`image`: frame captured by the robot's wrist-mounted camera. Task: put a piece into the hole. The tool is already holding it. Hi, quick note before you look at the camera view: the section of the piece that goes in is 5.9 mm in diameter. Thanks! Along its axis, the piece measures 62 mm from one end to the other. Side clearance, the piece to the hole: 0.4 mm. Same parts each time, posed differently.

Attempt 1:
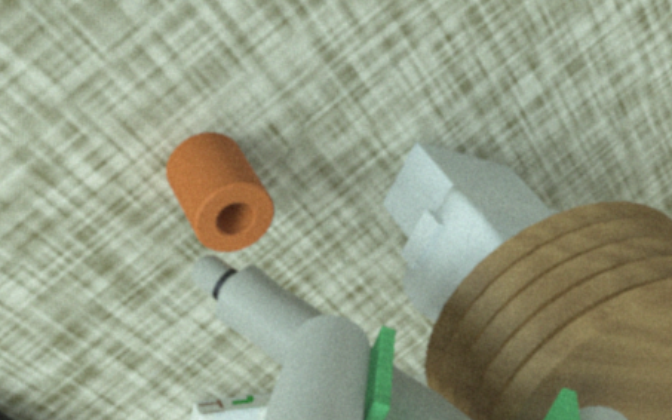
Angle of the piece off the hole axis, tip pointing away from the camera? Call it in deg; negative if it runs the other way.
-20

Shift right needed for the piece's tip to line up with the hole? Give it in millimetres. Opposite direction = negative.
8.8

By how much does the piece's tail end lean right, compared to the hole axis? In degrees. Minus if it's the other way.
24

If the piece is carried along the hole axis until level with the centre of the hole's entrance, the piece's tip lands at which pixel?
(181, 228)

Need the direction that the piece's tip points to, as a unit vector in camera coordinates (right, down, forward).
[-0.80, -0.55, 0.25]

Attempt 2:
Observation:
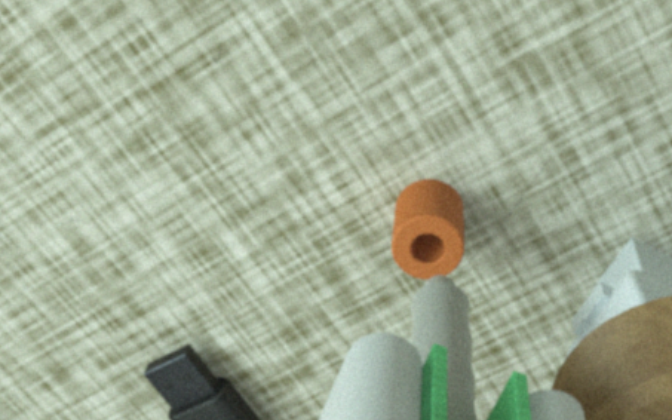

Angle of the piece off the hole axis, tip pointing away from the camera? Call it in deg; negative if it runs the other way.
0

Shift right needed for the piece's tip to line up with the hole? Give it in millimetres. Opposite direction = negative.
-2.5

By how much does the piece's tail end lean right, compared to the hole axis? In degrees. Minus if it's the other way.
1

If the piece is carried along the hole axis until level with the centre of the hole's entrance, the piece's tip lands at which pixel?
(440, 249)

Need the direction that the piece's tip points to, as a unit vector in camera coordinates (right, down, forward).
[0.01, -0.56, 0.83]

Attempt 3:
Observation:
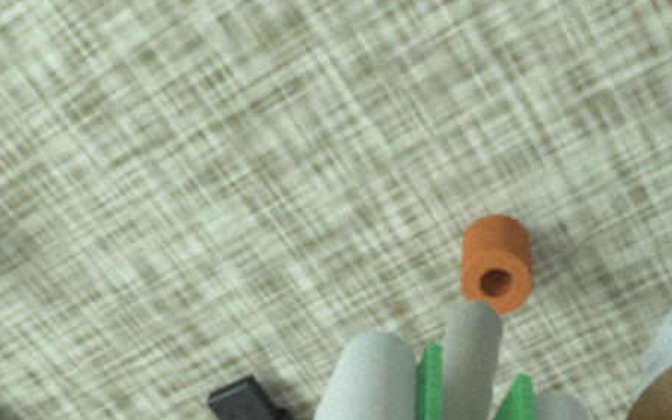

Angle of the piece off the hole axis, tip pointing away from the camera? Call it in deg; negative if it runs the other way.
5

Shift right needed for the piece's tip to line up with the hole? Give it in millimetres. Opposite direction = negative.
3.4

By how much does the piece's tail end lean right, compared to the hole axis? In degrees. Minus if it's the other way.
-5

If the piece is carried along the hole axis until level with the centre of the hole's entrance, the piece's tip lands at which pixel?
(479, 282)

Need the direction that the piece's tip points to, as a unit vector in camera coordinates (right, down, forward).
[0.15, -0.46, 0.88]

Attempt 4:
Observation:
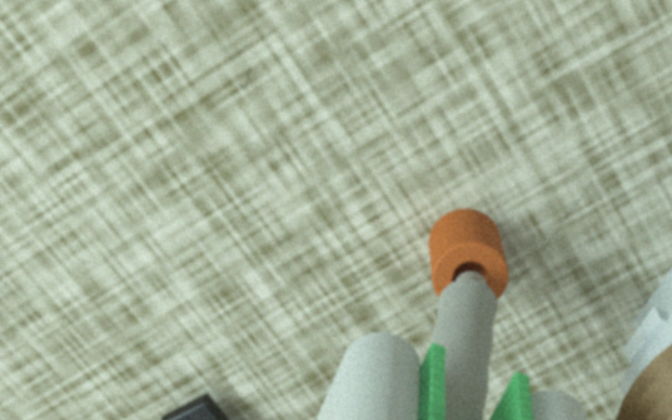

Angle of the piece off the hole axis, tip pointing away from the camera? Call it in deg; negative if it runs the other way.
-4

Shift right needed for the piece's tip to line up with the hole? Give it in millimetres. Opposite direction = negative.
-0.1

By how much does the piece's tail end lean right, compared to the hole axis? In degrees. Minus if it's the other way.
-10

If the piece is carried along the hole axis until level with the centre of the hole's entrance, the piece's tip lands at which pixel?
(471, 277)

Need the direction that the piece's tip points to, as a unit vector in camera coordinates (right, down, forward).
[0.13, -0.58, 0.81]

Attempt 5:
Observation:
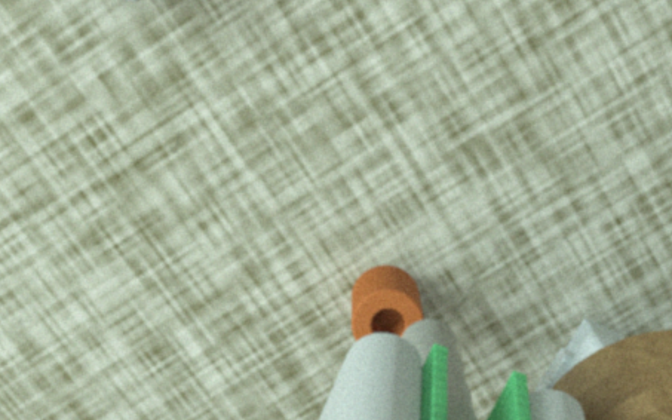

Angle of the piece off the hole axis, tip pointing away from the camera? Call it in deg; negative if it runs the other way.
0

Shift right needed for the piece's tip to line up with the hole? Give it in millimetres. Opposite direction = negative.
-7.0

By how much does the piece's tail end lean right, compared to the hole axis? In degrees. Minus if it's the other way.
0

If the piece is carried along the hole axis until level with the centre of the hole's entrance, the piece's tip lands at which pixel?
(422, 317)

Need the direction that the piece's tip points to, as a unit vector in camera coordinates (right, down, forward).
[-0.06, -0.36, 0.93]

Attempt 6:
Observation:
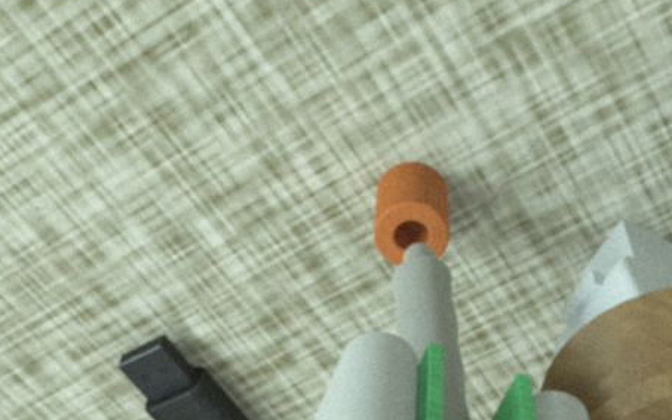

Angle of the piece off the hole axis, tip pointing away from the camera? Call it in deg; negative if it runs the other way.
-6

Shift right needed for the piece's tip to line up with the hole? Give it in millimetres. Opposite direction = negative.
-1.4

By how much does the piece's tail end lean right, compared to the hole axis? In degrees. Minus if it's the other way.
4

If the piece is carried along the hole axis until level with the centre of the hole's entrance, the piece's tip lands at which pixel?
(419, 230)

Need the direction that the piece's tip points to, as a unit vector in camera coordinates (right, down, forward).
[-0.06, -0.68, 0.73]

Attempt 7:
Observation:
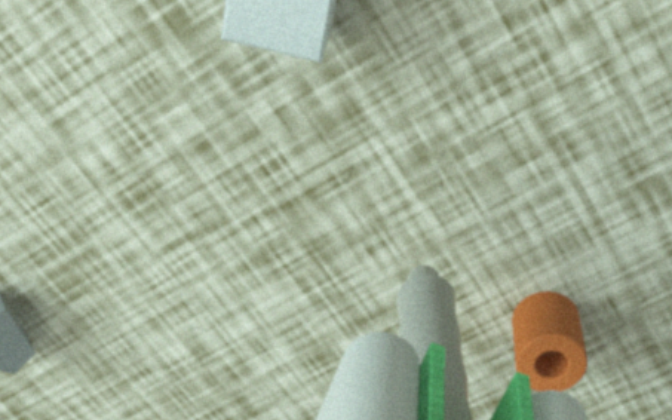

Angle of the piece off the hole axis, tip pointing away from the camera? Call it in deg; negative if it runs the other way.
-3

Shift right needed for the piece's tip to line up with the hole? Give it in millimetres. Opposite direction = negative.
23.7

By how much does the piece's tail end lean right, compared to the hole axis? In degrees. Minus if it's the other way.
4

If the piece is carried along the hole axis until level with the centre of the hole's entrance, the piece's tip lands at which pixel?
(424, 261)

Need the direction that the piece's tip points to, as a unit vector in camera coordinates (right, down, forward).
[-0.05, -0.59, 0.80]

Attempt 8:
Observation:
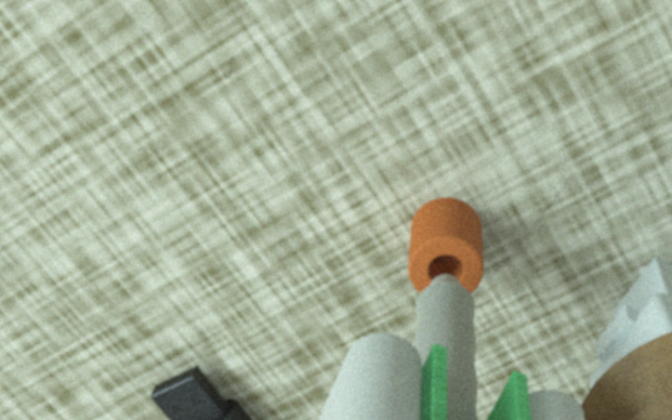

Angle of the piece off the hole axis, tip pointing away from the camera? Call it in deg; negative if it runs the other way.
0

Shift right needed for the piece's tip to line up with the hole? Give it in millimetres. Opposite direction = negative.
0.0

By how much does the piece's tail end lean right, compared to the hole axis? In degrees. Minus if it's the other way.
0

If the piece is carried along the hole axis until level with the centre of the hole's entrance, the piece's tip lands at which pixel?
(445, 271)

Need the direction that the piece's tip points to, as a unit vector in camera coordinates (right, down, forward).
[0.03, -0.56, 0.83]
